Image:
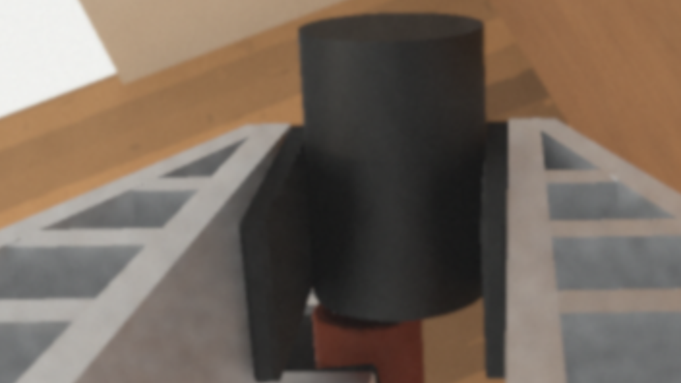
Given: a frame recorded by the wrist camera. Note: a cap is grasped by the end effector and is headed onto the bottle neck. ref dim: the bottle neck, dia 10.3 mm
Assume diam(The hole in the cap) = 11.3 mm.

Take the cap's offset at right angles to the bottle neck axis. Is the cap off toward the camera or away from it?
toward

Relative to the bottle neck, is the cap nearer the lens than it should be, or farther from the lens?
Nearer

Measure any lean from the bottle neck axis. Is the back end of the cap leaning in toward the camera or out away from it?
away

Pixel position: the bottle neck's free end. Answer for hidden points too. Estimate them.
(367, 306)

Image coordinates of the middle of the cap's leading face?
(401, 289)

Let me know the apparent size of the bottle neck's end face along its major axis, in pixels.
109

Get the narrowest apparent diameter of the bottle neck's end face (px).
44

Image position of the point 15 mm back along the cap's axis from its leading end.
(395, 130)

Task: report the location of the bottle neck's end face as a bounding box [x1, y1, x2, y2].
[312, 285, 421, 330]

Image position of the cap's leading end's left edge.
(313, 294)

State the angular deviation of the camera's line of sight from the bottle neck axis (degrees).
66

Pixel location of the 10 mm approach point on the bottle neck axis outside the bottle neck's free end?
(361, 207)

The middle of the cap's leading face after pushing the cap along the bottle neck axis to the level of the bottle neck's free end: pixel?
(403, 317)
